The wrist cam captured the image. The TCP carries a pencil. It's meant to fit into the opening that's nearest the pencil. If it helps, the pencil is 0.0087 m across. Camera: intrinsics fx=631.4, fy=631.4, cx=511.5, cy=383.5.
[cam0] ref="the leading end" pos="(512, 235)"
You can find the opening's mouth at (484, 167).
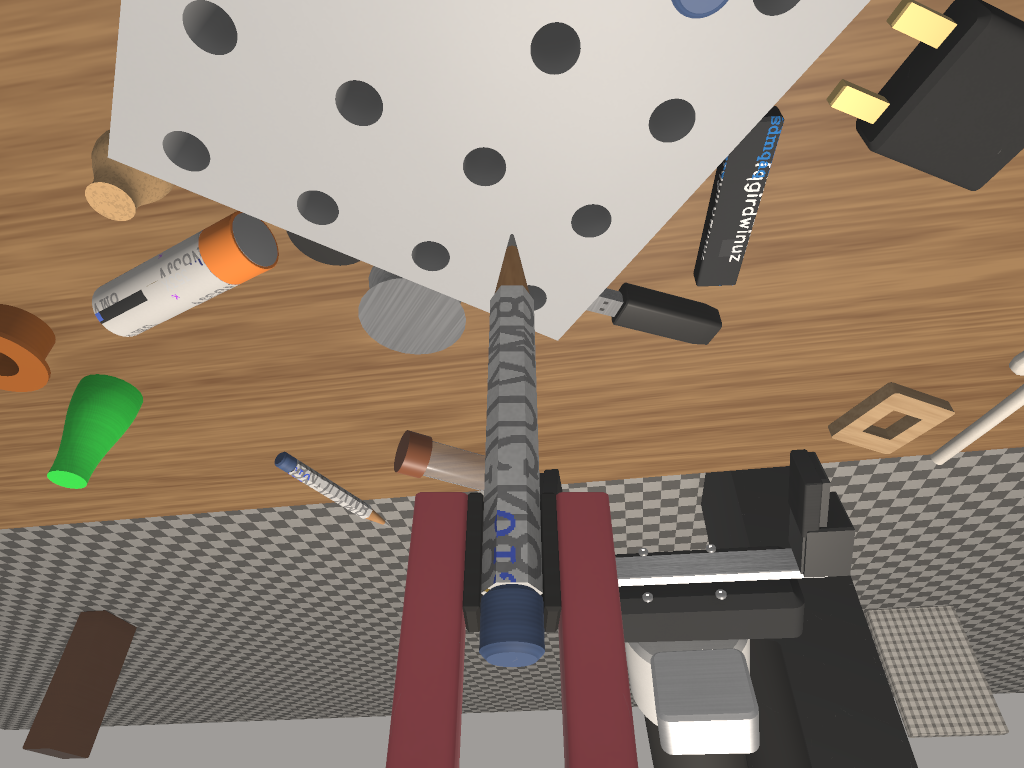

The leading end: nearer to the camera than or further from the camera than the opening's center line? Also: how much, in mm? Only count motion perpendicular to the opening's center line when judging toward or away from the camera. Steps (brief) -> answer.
Leading end at (512, 235), opening at (484, 167)
Gap along the axis ≈ 24.7 mm
Pushed straight in, it lands at (512, 172)
Its miss has a component of 4.6 px further from the camera
Scale that way ≈ 3.66 px/mm
Offset = 4.6 / 3.66 = 1.3 mm
Answer: 1.3 mm further
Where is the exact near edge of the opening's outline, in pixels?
(484, 147)
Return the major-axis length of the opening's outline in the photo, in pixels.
43
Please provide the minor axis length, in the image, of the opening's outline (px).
39
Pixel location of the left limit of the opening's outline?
(462, 166)
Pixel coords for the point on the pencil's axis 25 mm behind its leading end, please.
(512, 315)
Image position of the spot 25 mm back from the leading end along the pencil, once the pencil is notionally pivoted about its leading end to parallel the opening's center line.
(512, 315)
